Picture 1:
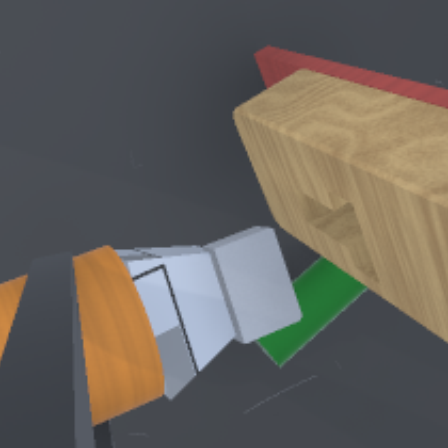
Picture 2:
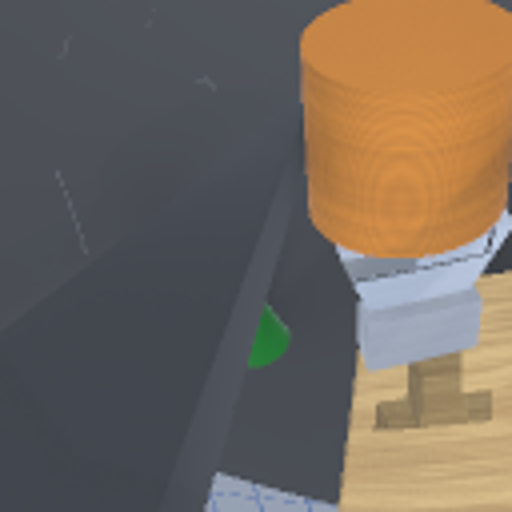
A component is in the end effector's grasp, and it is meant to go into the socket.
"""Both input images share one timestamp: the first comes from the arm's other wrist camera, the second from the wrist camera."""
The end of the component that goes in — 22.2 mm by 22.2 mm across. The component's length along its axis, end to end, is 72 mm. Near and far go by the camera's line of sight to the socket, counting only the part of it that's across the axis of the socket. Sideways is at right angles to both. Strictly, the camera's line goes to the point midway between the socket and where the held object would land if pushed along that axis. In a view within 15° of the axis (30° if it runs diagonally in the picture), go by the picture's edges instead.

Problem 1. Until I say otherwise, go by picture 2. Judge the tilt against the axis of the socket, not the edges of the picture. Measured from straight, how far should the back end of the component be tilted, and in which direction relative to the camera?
6°, away from the camera

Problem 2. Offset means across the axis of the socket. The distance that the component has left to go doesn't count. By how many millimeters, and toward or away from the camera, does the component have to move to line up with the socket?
2.5 mm toward the camera.

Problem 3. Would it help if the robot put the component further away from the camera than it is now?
No

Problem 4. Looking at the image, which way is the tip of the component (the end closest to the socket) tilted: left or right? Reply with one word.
left

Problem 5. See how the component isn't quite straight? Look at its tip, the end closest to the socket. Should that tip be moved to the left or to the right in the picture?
Right

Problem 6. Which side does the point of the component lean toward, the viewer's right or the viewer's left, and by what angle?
The viewer's left, 13°

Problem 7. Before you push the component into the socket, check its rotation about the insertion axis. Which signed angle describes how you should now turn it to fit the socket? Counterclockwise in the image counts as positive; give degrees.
-21°

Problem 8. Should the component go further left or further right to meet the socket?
right

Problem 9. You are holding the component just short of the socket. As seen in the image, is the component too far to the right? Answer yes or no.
No

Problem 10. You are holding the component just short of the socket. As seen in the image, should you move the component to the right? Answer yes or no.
Yes
